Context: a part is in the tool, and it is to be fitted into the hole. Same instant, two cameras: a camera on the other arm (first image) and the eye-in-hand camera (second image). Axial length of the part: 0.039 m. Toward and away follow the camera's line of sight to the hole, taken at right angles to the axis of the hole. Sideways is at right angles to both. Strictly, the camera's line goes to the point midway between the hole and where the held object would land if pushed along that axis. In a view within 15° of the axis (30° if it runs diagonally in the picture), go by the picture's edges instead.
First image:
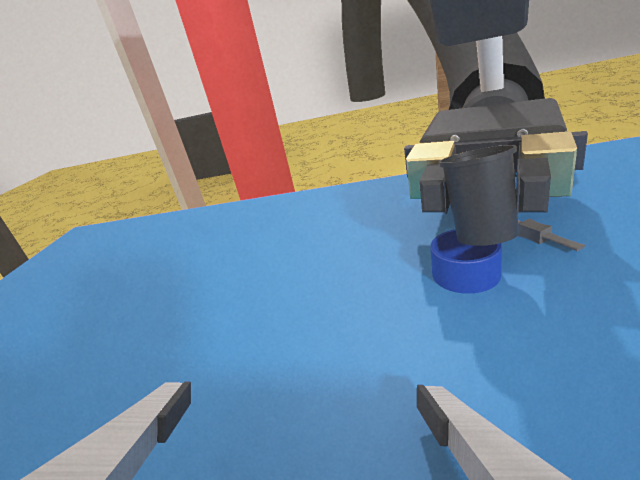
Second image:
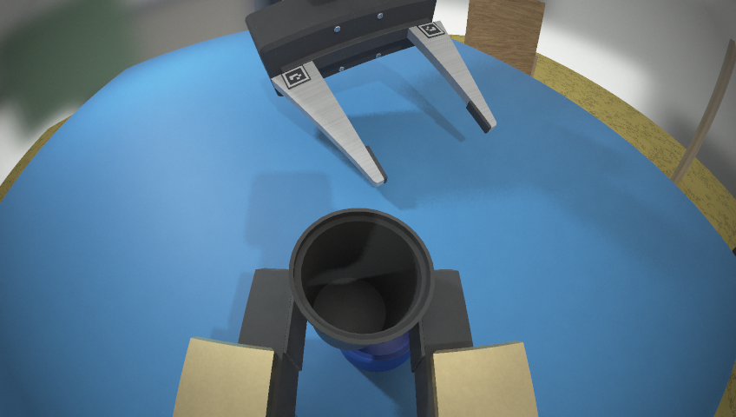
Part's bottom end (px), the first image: (487, 235)
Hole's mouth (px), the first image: (464, 244)
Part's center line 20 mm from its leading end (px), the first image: (481, 195)
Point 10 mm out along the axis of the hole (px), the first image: (464, 226)
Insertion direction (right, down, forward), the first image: [0.21, 0.86, 0.46]
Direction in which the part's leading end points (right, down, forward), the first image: [0.25, 0.94, 0.24]
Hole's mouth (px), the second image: (378, 316)
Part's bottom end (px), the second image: (349, 312)
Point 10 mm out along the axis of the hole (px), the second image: (379, 304)
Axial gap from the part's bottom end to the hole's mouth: 5 mm
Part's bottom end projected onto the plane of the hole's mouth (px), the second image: (350, 317)
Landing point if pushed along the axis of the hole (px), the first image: (487, 244)
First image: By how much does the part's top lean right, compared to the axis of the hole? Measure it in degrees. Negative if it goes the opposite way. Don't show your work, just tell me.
-7
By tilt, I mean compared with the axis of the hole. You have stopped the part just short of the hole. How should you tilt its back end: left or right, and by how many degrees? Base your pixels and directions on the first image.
Right, 7°
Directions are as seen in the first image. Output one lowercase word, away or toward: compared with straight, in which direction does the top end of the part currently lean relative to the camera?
away
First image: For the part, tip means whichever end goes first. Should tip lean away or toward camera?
away
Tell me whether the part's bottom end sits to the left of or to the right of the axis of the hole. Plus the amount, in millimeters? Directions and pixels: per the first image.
10 mm right
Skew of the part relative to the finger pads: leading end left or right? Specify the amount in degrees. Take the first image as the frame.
8° right
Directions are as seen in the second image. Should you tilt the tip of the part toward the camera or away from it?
toward
